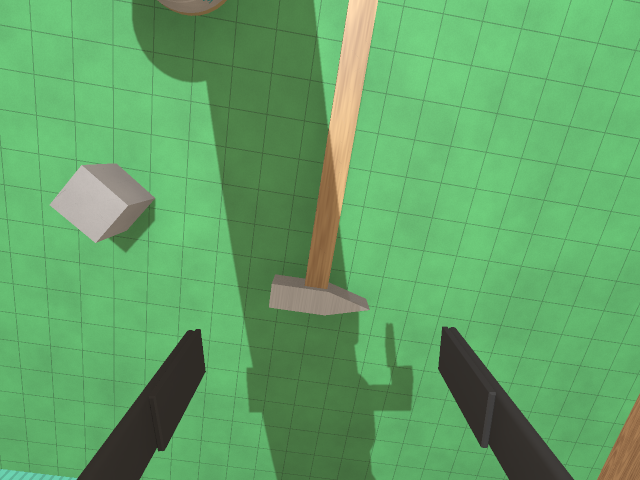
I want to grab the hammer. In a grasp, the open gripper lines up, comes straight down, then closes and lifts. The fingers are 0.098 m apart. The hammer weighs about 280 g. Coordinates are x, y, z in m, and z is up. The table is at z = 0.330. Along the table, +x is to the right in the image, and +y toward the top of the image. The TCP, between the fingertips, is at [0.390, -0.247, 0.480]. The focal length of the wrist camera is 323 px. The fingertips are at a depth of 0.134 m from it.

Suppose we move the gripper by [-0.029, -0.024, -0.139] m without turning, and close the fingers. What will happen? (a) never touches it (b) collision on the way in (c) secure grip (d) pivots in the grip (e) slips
c

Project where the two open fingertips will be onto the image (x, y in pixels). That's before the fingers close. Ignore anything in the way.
[228, 278] and [343, 277]

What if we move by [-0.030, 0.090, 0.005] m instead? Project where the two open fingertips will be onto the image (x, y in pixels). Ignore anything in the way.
[81, 117] and [379, 114]

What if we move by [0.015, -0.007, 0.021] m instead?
[227, 402] and [500, 399]
